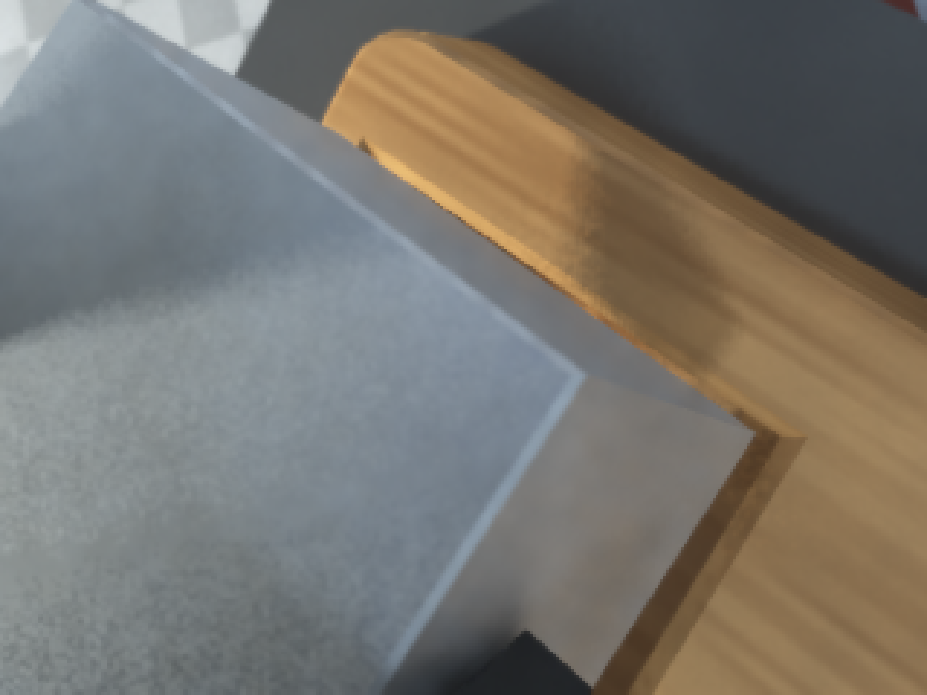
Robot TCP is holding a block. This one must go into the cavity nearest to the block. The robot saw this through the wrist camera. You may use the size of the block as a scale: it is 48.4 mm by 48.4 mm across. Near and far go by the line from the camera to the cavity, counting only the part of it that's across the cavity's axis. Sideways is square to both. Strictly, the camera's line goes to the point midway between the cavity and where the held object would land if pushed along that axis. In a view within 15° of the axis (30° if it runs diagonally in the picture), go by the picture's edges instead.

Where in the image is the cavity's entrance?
[443, 486]

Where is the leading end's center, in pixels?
[377, 488]

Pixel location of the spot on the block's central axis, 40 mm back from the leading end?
[98, 463]

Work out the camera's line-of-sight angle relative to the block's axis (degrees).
27°

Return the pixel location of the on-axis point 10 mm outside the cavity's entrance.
[398, 510]

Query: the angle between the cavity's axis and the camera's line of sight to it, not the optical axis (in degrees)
29°

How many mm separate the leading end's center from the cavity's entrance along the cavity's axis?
19.5 mm

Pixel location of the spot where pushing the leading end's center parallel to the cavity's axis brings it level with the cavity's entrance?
[466, 443]

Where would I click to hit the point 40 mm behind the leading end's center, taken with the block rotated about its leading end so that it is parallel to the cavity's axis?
[78, 635]

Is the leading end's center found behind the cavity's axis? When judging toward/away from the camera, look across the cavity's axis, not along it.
No

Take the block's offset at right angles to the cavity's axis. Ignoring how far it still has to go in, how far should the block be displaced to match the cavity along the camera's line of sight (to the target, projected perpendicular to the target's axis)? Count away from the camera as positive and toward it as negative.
+4.8 mm

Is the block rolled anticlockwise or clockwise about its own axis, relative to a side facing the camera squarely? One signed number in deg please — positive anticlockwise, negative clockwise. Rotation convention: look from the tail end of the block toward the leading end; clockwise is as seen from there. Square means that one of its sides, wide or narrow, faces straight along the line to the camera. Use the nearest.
-34

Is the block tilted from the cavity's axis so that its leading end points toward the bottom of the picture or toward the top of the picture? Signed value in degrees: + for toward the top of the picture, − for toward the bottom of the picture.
-13

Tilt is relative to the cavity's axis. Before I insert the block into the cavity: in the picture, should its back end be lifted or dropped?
Dropped
